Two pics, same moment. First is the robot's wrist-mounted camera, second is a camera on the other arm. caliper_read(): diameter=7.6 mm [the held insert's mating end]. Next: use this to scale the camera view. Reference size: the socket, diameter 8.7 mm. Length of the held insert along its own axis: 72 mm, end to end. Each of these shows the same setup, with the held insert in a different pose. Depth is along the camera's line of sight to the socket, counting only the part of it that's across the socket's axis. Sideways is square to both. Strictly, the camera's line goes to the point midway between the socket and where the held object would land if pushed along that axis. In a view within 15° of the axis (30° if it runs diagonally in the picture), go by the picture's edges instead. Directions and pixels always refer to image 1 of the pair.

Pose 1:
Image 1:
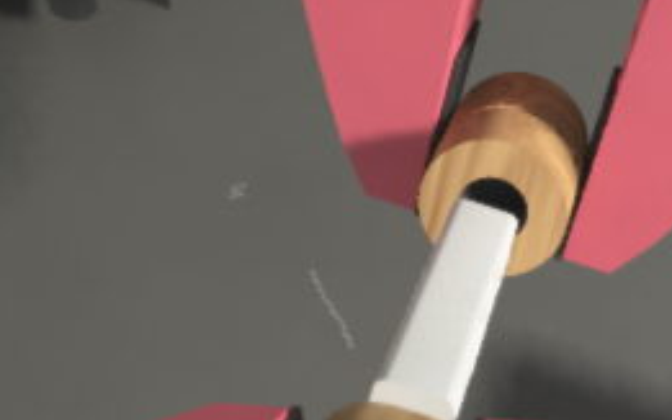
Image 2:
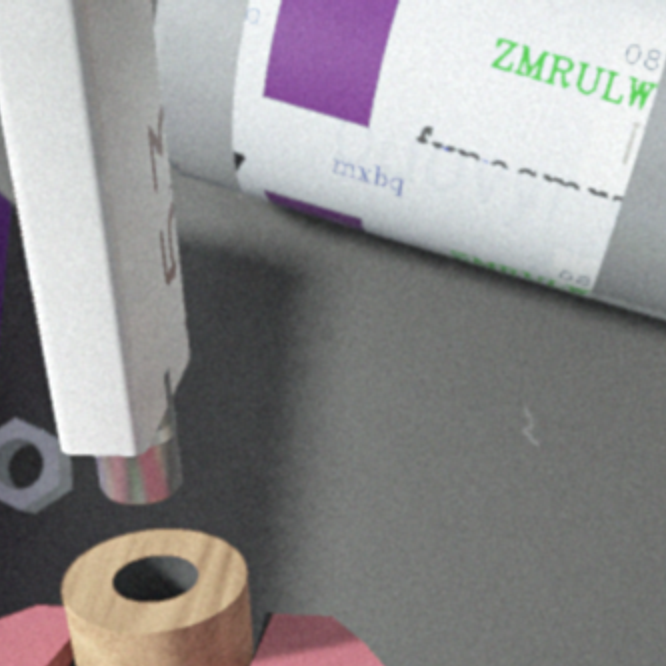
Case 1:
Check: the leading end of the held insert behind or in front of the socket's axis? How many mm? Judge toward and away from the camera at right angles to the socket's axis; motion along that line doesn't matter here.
0 mm
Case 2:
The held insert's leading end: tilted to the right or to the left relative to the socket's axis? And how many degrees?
0°
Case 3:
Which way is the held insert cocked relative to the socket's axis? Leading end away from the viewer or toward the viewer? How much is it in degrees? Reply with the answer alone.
0°
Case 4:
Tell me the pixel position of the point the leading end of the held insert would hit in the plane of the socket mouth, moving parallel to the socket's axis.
(492, 209)

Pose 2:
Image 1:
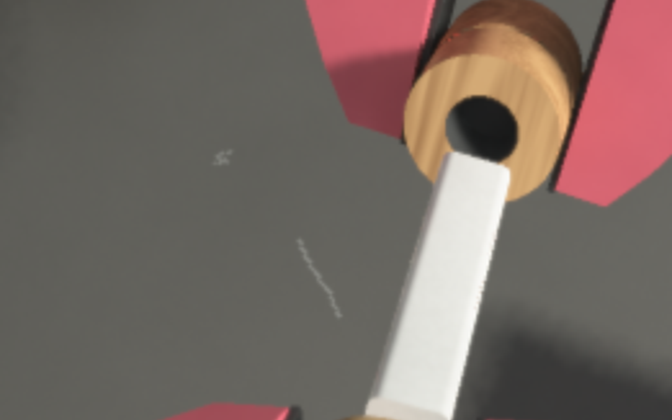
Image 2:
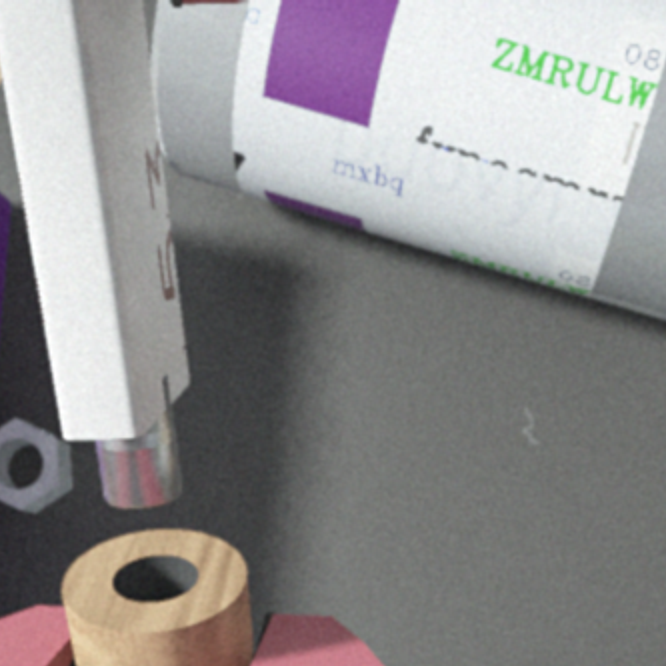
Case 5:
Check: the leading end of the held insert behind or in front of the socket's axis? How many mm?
behind, 3 mm
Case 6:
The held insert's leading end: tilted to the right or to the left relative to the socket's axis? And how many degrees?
left, 5°
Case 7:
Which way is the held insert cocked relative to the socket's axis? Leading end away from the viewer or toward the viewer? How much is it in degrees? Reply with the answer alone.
toward, 11°
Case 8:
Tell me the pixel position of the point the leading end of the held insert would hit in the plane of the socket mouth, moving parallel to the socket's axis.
(482, 159)

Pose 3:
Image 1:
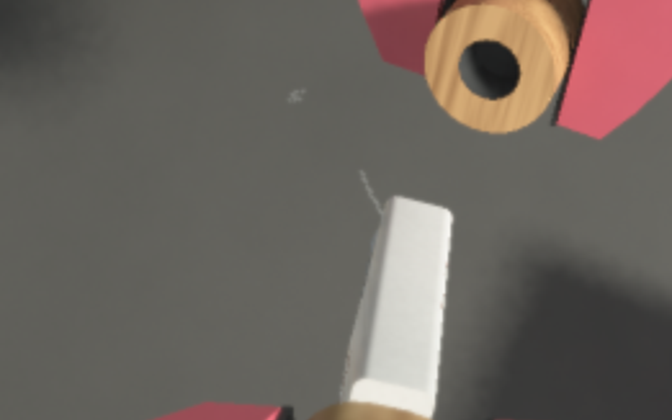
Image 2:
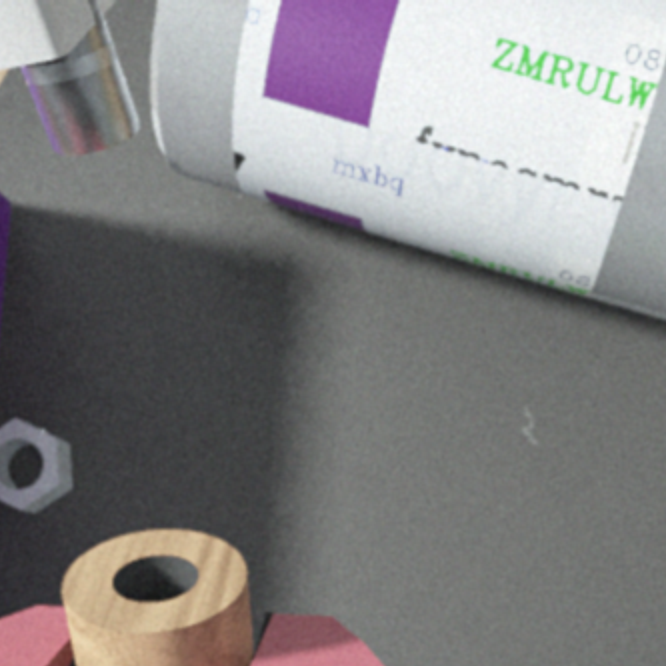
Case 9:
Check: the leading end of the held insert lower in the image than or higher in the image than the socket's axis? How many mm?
lower, 6 mm
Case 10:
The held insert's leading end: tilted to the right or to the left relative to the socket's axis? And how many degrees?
left, 12°
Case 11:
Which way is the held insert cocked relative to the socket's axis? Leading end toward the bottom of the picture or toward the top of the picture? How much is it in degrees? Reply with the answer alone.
0°
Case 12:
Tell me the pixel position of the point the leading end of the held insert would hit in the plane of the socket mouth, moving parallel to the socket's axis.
(488, 112)
